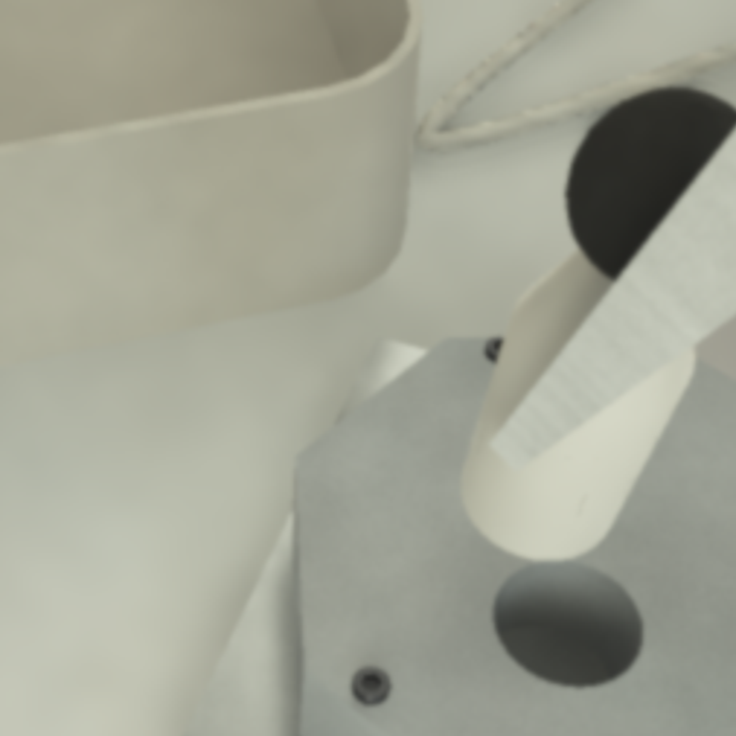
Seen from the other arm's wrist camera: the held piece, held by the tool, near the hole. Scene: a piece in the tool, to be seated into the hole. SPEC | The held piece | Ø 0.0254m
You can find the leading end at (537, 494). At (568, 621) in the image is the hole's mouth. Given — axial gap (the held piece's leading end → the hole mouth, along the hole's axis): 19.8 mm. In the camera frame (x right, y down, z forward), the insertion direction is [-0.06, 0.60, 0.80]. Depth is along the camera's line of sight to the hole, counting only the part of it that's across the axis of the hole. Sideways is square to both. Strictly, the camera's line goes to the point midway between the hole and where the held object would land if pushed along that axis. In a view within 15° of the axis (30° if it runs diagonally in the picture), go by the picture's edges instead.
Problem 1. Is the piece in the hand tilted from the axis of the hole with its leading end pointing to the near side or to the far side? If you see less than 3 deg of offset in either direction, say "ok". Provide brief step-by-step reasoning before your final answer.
If it were straight, the piece would be seen about 41° from end-on
It's seen about 37° from end-on
Its tail end leans 41 - 37 = 4° to the near side, so its leading end points to the far side
Final answer: far side
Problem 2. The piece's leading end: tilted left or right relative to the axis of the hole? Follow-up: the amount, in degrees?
4 deg left
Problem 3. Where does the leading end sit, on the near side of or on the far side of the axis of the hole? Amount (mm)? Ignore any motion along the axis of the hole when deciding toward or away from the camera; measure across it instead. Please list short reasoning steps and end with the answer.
Leading end at (537, 494), hole at (568, 621)
Gap along the axis ≈ 19.8 mm
Pushed straight in, it lands at (515, 565)
Its miss has a component of 35.1 px to the far side
Scale that way ≈ 4.63 px/mm
Offset = 35.1 / 4.63 = 7.6 mm
Final answer: 7.6 mm to the far side
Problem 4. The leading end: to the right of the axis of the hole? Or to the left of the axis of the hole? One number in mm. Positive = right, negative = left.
-11.6
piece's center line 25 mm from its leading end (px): (577, 399)
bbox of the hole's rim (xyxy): [493, 560, 643, 687]
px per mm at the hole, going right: 6.0
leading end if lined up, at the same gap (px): (595, 552)
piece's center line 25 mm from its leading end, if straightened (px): (570, 386)
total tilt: 6 deg
